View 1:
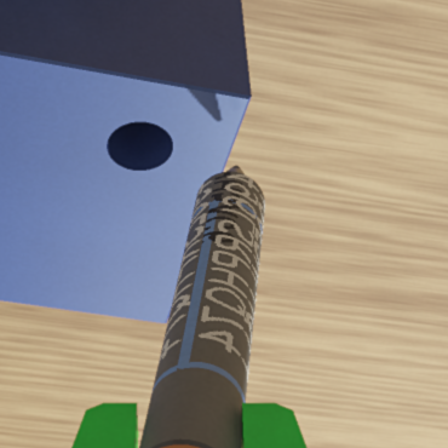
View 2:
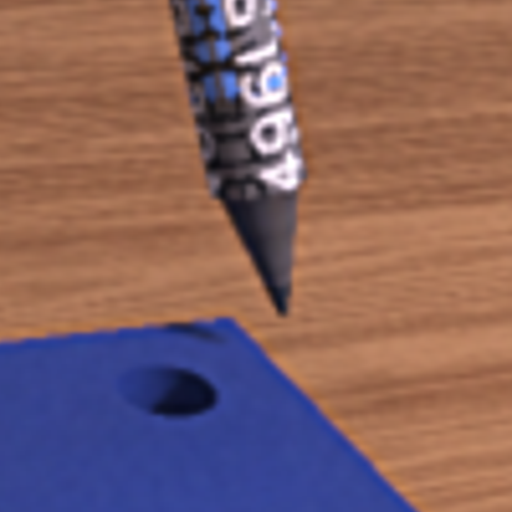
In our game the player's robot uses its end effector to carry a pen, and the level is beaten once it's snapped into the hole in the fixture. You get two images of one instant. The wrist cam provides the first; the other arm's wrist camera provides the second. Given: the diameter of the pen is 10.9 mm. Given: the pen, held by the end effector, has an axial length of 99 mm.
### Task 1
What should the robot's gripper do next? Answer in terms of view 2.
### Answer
Tilt the pen's back end 20 degrees right and 10 degrees closer to the camera, pivoting on its leading end. Move the pen 11.4 mm left and 11.3 mm closer to the camera. Then push it straight in.
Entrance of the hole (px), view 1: x=140, y=146
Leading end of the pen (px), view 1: x=236, y=168
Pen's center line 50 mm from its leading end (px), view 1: x=213, y=307
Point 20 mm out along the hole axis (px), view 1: x=140, y=231
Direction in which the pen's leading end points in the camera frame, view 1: [0.09, -0.37, 0.92]
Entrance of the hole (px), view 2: x=166, y=390
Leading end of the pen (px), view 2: x=284, y=314
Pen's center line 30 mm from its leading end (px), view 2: x=231, y=53
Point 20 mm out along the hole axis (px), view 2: x=191, y=226
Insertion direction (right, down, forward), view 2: [-0.11, 0.86, 0.50]
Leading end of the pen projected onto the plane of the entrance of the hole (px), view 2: x=276, y=359
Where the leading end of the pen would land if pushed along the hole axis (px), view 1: x=234, y=145
